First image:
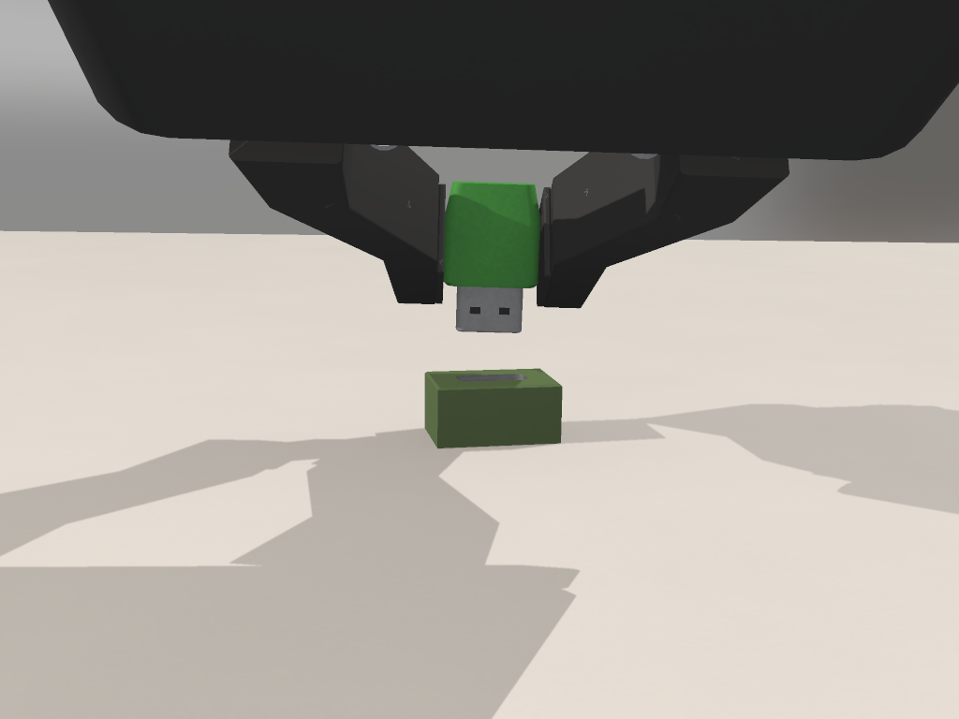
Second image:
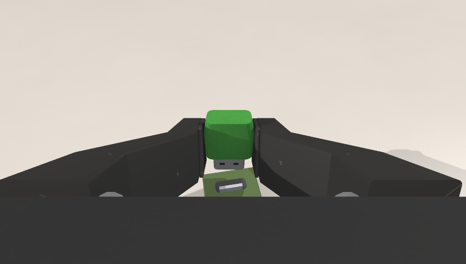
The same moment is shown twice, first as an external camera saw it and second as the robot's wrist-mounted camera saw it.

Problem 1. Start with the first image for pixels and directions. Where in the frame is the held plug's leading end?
(488, 330)
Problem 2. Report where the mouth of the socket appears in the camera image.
(492, 377)
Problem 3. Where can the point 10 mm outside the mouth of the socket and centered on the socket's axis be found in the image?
(492, 323)
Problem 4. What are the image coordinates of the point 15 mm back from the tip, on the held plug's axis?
(491, 248)
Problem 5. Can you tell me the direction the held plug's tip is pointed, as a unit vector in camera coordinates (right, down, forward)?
[-0.03, 0.98, 0.20]
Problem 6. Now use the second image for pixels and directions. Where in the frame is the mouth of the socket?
(230, 185)
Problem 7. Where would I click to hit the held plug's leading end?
(229, 165)
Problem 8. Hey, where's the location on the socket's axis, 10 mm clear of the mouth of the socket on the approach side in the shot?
(230, 171)
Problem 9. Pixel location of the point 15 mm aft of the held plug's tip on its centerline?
(229, 140)
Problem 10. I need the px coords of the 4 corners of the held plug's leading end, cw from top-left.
(214, 160), (243, 160), (244, 169), (213, 169)
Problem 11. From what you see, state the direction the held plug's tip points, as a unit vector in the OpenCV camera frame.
[0.00, 0.69, 0.73]
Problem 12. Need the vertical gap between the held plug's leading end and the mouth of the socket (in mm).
7.9
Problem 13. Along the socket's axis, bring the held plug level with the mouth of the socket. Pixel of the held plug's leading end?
(229, 176)
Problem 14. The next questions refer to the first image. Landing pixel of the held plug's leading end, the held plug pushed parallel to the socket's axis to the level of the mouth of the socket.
(487, 372)
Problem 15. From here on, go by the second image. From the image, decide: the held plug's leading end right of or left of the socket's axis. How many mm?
0.5 mm left
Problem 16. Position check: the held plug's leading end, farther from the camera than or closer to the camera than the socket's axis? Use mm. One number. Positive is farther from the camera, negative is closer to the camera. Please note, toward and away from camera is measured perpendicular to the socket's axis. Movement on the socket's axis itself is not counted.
4.3
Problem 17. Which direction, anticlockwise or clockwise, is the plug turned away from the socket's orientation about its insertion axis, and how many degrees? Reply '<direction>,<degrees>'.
clockwise,9
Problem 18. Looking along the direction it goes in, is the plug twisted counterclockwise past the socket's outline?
No.
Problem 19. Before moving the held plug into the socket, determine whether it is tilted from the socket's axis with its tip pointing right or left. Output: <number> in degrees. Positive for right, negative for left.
-1
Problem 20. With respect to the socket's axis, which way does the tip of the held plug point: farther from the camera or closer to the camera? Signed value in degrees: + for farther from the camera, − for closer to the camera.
1
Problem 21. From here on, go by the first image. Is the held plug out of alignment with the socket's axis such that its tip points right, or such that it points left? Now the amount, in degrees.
1° left
